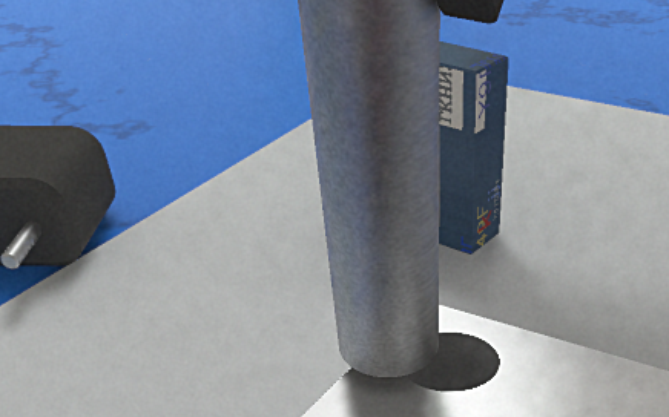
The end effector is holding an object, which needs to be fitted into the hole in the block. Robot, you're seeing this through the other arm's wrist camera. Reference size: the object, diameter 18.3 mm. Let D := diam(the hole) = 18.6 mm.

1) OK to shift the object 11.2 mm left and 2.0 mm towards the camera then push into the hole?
No. That move goes the wrong way. Tilt the object's top 5° away from the camera, pivoting on its tip. Shift the object 11.2 mm right and 2.0 mm towards the camera. Then guide it straight in.
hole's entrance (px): (449,360)
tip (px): (389,343)
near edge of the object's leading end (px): (388,377)
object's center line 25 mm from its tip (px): (382,223)
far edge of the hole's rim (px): (447,331)
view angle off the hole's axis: 54°
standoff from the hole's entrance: 2.6 mm
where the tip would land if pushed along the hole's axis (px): (389,355)
